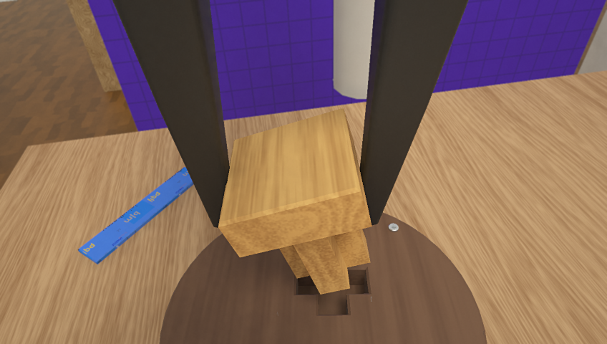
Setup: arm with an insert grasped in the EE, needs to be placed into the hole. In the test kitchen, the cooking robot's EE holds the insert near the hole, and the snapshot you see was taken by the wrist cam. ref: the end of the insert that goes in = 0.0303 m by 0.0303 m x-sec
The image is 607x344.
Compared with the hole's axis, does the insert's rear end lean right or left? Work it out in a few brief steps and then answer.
Tip at (331, 258)
50 mm back along its center line: (291, 170)
If it were straight, that would be at (332, 164)
The difference has a component of 41.1 px left
At about 3.06 px/mm, that's 41.1 / 3.06 = 13.4 mm
Its rear end leans asin(13.4 / 50) = 16° that way, so its tip points right
So: left
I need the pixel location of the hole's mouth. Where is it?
(331, 280)
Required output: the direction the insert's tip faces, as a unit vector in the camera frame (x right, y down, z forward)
[0.31, 0.71, 0.63]
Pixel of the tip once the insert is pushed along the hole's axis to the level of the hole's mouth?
(331, 280)
